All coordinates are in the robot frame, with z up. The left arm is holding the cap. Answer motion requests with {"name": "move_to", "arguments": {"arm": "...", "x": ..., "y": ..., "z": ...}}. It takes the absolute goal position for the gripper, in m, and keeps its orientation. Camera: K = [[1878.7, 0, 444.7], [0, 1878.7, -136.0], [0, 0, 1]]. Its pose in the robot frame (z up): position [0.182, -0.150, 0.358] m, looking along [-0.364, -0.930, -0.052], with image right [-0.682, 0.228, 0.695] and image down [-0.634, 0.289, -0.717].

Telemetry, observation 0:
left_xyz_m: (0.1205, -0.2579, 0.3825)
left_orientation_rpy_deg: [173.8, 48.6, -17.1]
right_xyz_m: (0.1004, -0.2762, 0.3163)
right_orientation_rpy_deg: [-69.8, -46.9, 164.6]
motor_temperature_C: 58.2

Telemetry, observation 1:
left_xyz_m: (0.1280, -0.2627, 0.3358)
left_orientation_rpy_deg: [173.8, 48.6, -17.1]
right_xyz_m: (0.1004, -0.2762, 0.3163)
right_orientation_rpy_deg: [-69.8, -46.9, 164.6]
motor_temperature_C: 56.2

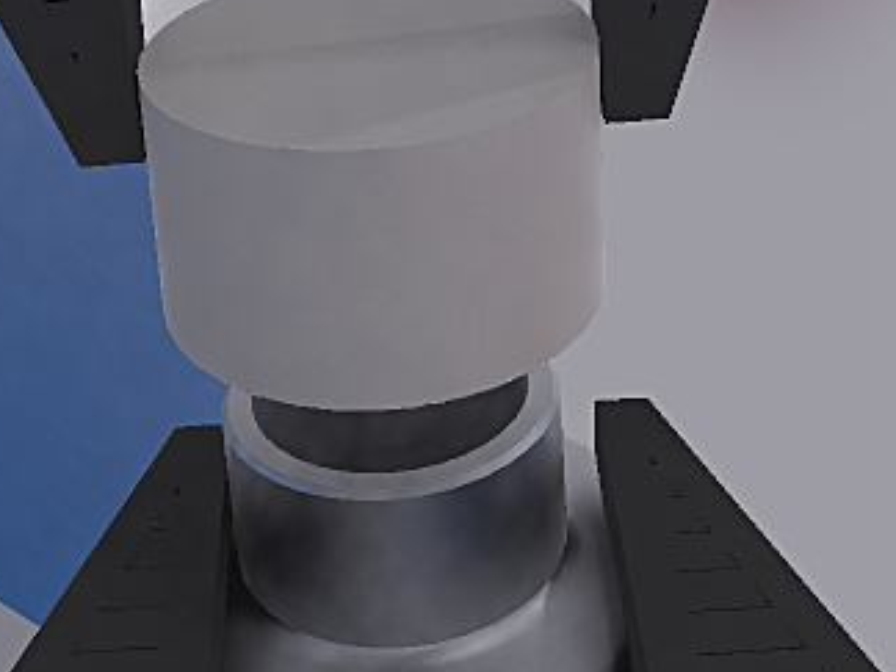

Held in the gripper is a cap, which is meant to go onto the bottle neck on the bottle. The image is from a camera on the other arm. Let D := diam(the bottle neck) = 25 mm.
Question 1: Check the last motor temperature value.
56.2 C
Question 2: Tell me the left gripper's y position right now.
-0.2627 m
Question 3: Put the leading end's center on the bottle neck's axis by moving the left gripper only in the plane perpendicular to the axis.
{"name": "move_to", "arguments": {"arm": "left", "x": 0.1276, "y": -0.2682, "z": 0.3362}}
